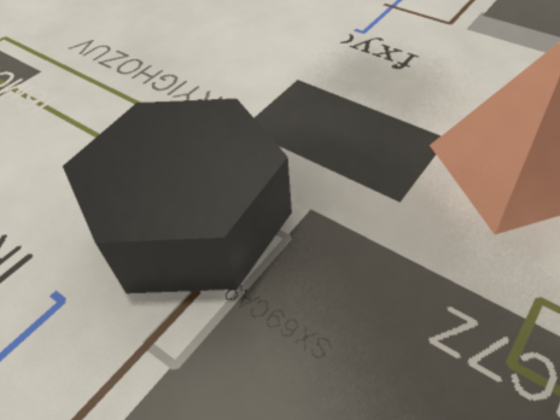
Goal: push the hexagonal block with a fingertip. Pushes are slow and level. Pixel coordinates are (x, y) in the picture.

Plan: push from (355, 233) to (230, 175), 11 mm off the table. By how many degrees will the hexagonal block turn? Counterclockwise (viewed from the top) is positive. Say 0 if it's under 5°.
16
